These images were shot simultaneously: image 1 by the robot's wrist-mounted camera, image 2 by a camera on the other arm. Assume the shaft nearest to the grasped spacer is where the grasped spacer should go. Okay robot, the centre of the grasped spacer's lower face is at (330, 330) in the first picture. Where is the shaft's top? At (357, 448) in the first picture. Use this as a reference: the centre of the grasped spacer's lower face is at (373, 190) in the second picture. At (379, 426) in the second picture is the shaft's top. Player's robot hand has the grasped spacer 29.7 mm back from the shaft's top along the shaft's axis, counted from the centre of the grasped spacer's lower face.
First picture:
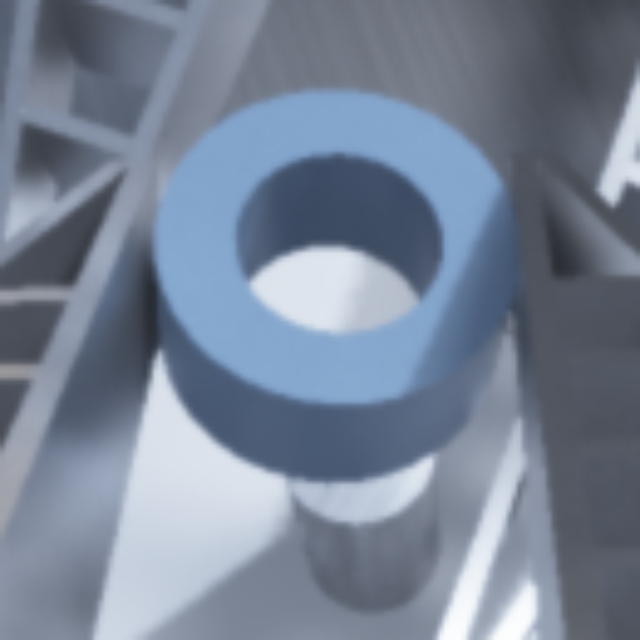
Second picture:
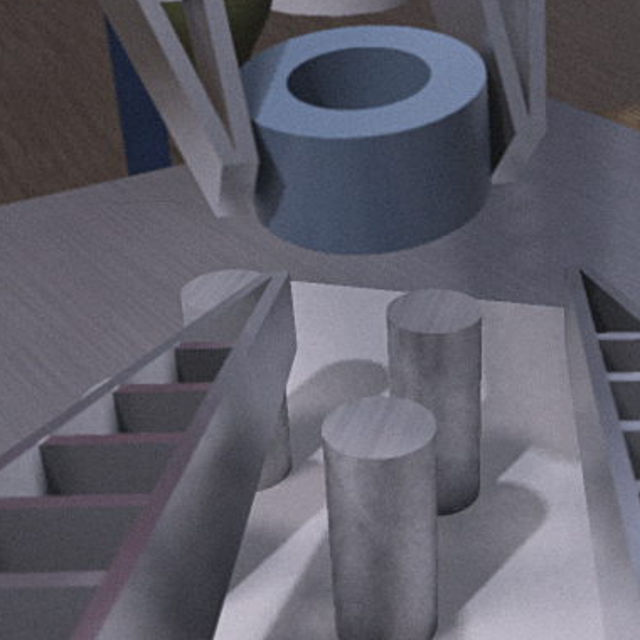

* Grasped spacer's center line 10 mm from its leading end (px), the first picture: (337, 262)
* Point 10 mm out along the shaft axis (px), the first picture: (351, 410)
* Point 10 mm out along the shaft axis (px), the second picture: (376, 353)
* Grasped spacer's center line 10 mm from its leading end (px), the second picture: (362, 104)
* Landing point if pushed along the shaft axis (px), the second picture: (381, 422)
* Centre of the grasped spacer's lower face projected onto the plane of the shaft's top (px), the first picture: (352, 455)

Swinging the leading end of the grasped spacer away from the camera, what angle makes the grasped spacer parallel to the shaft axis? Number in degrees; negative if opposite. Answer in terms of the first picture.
6

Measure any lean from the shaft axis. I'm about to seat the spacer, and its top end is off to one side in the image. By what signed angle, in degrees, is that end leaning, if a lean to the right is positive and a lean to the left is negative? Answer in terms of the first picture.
7°

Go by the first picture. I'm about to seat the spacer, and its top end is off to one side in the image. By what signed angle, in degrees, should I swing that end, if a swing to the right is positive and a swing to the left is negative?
-7°

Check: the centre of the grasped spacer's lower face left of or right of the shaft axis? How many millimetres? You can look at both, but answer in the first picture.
Left, 0.6 mm

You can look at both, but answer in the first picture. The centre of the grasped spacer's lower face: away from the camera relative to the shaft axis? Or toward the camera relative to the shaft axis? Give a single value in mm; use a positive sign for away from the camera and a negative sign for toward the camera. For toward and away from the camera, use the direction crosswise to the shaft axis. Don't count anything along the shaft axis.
-0.6
